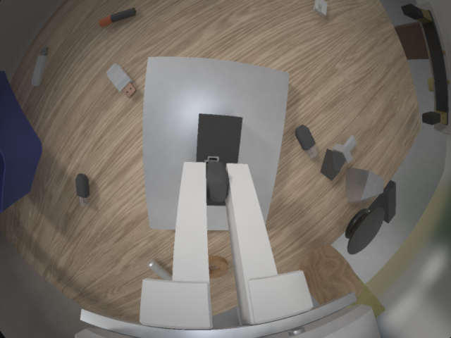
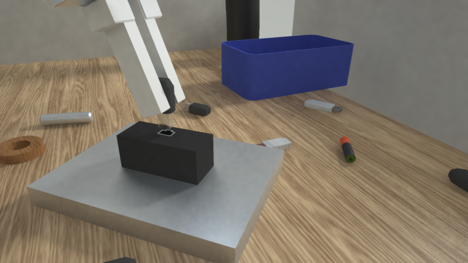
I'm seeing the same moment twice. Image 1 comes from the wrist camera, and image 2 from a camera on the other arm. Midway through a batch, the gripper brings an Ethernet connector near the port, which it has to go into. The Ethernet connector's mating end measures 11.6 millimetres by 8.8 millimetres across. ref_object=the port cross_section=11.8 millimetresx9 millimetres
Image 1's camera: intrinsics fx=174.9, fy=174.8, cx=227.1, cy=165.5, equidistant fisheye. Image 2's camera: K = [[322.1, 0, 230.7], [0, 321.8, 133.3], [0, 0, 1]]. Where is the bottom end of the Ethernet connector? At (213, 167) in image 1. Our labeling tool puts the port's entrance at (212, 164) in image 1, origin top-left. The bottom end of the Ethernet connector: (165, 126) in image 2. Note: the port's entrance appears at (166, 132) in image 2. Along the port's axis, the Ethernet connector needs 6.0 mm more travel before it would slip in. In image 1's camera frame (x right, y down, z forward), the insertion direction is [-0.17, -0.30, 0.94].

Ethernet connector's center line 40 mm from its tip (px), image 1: (217, 189)
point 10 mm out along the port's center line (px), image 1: (213, 168)
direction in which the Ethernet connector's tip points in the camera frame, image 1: [-0.14, -0.31, 0.94]
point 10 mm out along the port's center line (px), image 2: (165, 122)
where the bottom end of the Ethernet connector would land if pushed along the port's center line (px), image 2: (166, 132)
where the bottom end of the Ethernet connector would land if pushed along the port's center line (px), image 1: (212, 164)
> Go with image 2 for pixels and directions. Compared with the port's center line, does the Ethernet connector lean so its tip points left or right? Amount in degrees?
left, 1°
